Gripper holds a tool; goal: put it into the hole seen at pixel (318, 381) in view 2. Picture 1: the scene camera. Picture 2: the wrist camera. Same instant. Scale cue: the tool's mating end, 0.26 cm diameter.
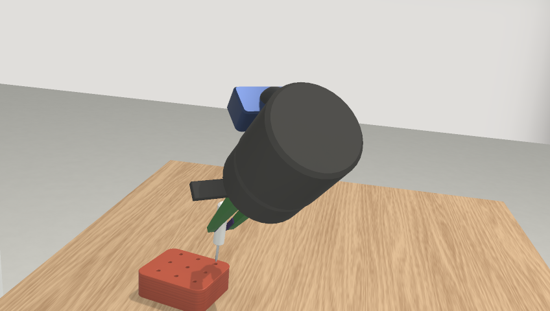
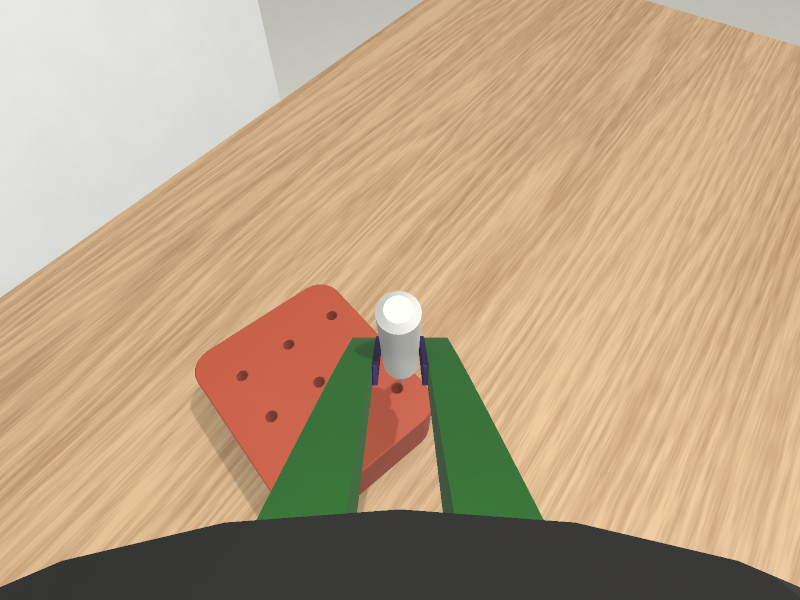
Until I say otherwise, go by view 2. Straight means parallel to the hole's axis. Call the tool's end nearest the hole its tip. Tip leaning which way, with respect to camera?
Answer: Away from the camera.
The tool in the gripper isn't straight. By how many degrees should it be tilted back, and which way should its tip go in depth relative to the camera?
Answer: 11°, tip toward the camera
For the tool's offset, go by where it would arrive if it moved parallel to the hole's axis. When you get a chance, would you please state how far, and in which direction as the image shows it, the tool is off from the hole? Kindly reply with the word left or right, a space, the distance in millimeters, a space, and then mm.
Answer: right 30.1 mm
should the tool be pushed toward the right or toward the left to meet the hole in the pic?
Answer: toward the left
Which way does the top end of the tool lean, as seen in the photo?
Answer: Left
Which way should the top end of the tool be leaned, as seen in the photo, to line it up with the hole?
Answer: Right
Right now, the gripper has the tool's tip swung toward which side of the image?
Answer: Right
